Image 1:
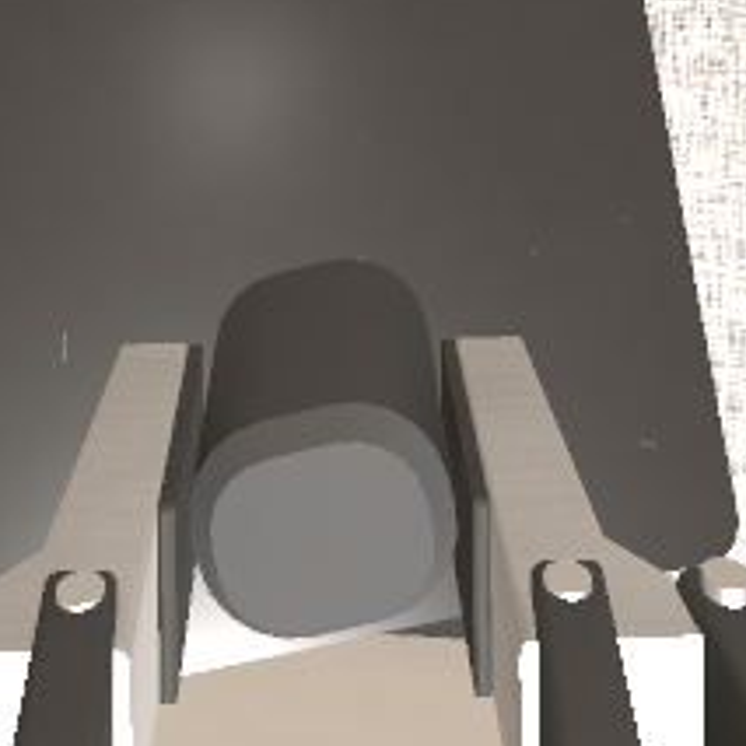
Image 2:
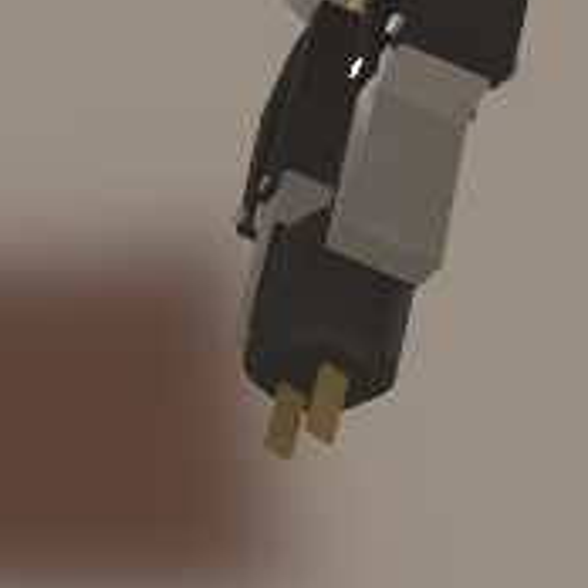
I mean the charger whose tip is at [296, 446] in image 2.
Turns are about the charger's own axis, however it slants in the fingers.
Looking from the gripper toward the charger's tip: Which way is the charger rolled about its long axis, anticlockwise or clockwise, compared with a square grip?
anticlockwise
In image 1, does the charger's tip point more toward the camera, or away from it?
away
